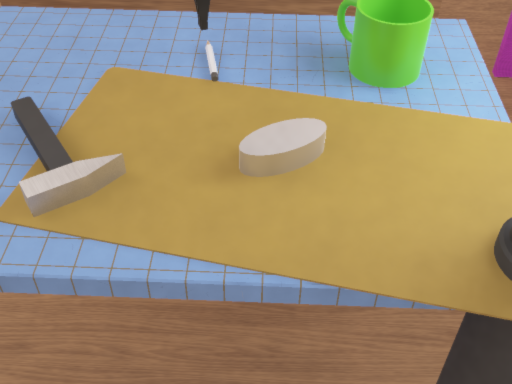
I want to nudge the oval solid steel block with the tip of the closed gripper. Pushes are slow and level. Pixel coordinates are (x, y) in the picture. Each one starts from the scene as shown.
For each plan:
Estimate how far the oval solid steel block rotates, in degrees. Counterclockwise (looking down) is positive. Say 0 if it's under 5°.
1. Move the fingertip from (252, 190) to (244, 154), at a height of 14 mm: -24
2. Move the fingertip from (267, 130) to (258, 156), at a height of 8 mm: 29
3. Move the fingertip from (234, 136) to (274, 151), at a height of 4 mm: 0
